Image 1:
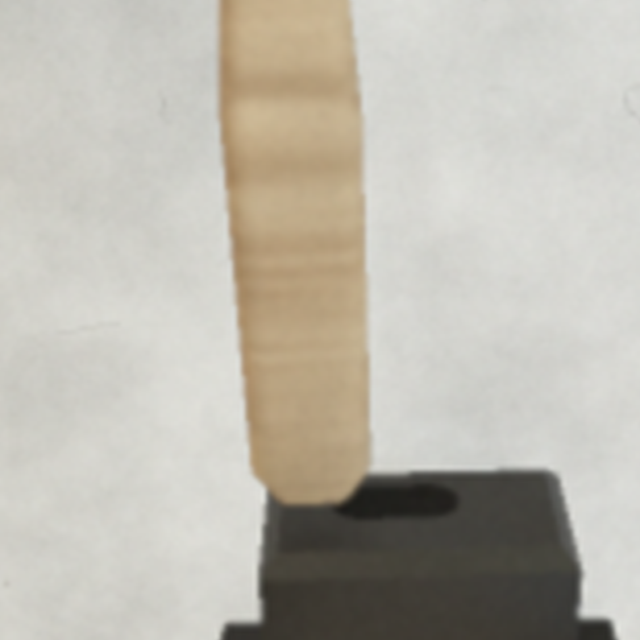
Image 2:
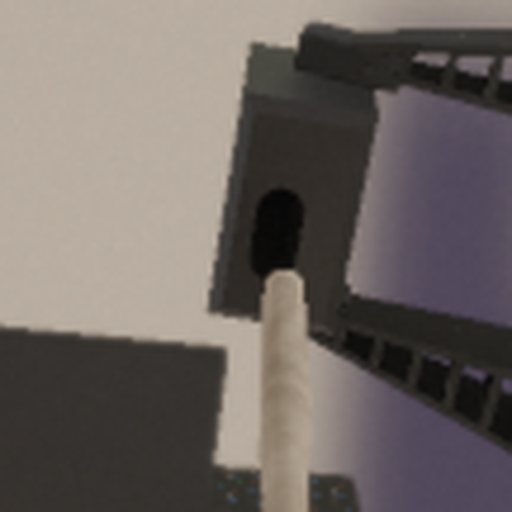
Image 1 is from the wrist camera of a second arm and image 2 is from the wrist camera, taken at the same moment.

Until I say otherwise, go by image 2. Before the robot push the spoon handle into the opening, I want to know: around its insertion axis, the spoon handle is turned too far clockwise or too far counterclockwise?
Too far counterclockwise
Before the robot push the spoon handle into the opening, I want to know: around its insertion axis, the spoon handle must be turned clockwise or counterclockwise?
Clockwise
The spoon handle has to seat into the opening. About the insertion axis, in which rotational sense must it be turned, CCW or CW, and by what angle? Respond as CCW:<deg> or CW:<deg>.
CW:5
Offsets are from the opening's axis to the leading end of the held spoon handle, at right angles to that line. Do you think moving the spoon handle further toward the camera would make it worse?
No
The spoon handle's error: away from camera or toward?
Away from the camera.
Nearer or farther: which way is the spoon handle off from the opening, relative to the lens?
Farther
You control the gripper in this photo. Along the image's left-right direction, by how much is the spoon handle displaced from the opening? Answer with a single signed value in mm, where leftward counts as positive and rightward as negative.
-1.3 mm
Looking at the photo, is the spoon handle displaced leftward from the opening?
No
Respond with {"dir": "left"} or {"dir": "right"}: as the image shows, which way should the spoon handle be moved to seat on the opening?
{"dir": "left"}
